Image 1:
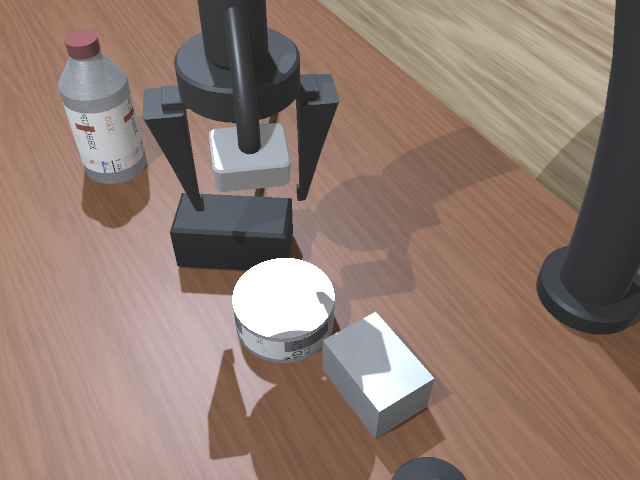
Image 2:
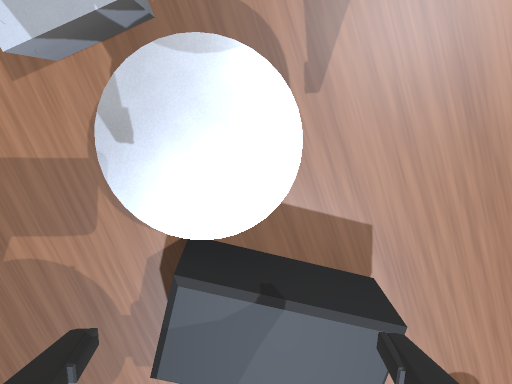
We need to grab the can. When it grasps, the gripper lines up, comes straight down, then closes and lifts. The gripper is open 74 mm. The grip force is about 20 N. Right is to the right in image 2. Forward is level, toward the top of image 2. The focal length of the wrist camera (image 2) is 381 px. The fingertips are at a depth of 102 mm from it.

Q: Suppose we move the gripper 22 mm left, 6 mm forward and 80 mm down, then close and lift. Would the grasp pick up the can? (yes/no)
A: no

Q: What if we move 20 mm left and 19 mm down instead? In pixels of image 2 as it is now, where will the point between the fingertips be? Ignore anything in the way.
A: [176, 300]

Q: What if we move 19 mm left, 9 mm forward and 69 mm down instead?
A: [198, 222]

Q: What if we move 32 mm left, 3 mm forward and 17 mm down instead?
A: [136, 296]

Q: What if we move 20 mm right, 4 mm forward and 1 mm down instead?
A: [313, 319]

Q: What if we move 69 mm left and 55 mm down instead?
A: [71, 255]

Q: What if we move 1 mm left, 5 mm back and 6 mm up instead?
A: [235, 369]

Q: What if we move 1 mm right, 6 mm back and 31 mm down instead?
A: [245, 296]
